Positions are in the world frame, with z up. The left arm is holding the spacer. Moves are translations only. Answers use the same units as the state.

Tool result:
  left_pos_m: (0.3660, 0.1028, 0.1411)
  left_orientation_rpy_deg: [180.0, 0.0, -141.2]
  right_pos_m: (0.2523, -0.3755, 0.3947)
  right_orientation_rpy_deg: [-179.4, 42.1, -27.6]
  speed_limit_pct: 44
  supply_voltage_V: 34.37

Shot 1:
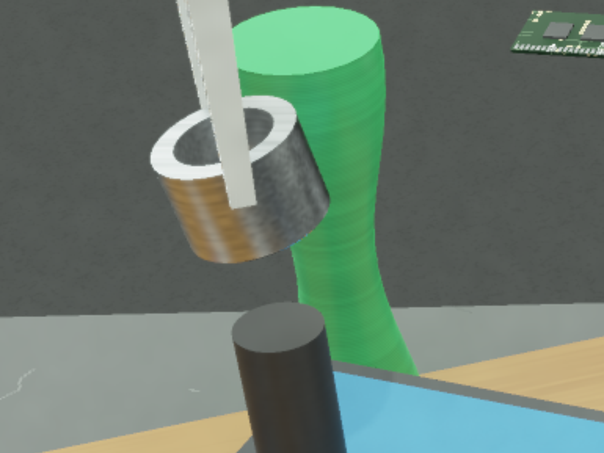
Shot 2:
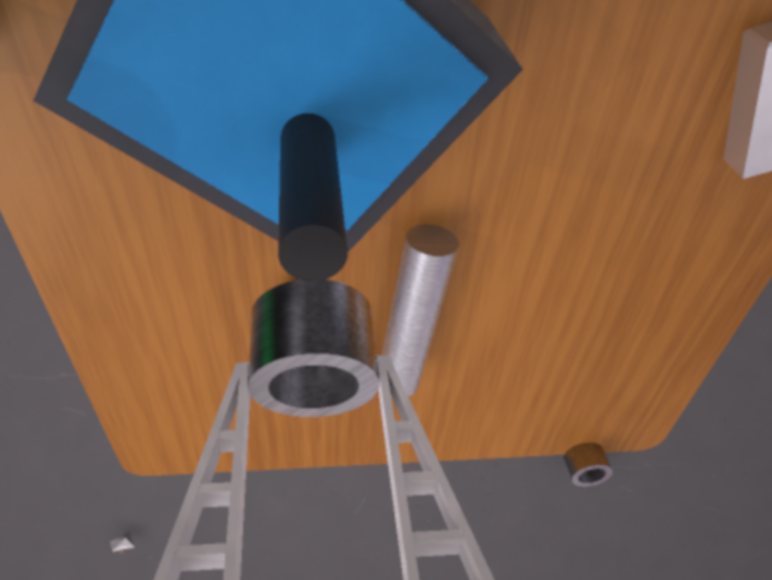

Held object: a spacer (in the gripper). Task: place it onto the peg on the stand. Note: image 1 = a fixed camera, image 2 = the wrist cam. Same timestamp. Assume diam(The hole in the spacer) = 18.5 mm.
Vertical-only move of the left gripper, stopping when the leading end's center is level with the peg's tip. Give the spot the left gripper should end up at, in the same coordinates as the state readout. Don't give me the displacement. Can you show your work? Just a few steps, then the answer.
Now at (0.3660, 0.1028, 0.1411)
Move by (0.0000, 0.0000, -0.0224)
x: 0.3660 + 0.0000 = 0.3660
y: 0.1028 + 0.0000 = 0.1028
z: 0.1411 - 0.0224 = 0.1187
Answer: (0.3660, 0.1028, 0.1187)

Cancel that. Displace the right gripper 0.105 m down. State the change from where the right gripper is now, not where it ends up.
(0.0000, 0.0000, -0.1050)
